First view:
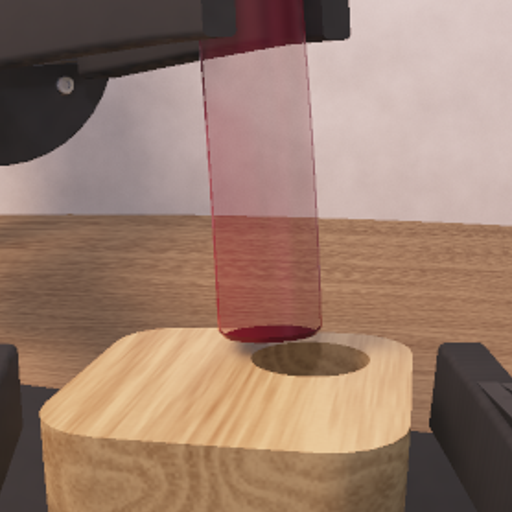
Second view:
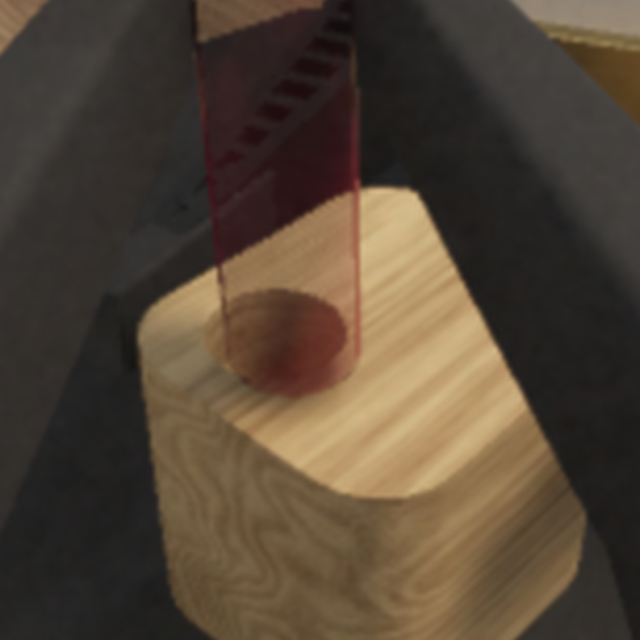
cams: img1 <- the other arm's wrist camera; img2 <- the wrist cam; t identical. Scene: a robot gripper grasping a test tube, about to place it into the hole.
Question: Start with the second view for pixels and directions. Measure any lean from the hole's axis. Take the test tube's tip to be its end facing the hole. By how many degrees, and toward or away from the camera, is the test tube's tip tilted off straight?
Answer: 5 degrees, away from the camera.
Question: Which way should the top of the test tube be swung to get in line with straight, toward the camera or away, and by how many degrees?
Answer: Away from the camera, 5°
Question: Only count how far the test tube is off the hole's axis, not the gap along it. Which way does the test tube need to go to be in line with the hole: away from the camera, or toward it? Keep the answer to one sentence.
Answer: It needs to go away from the camera.
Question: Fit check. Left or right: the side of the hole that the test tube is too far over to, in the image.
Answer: Right
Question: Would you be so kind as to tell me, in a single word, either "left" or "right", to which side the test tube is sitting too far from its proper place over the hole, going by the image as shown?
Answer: right
